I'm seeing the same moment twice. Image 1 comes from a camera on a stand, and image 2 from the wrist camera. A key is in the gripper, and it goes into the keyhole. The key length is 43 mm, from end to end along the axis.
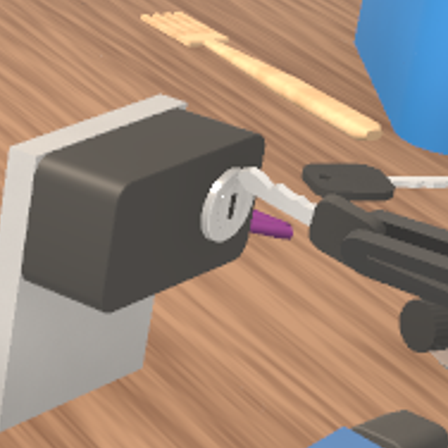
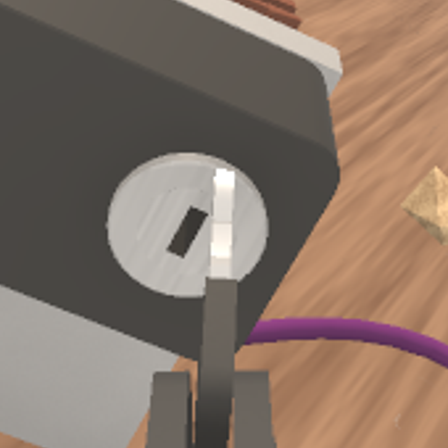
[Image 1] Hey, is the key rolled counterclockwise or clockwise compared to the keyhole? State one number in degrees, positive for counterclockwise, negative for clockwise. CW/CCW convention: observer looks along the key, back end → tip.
21.6

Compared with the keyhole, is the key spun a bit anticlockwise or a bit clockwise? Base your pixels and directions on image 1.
anticlockwise

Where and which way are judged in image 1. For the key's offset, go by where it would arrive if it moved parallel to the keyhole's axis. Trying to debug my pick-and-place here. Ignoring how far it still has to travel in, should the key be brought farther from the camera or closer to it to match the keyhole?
Farther

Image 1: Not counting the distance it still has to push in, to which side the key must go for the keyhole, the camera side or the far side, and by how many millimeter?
To the far side, 3.6 mm.

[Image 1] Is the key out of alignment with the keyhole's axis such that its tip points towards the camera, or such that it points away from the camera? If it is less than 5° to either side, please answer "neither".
towards

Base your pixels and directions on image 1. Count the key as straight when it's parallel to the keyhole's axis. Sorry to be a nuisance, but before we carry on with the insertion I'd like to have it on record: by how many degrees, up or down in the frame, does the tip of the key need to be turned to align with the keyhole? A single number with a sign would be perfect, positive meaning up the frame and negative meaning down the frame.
-10.5°

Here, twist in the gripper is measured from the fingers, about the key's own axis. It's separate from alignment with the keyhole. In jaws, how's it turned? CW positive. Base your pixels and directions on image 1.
+4.9°
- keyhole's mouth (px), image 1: [232, 206]
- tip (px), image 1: [240, 172]
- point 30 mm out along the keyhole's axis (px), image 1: [329, 240]
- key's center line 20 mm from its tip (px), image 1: [303, 208]
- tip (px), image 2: [224, 175]
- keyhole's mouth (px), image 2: [187, 232]
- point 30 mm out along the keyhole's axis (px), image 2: [179, 373]
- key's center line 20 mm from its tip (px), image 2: [218, 292]
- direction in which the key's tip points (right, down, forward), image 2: [0.04, -0.66, 0.75]
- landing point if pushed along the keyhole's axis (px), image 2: [224, 173]
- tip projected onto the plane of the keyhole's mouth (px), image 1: [239, 172]

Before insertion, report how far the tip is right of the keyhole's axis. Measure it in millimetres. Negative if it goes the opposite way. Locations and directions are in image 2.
4.6

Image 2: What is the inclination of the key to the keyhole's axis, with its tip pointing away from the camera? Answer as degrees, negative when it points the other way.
-14.4

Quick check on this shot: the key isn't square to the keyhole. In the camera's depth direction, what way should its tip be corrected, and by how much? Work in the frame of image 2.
Away from the camera, 14.4°
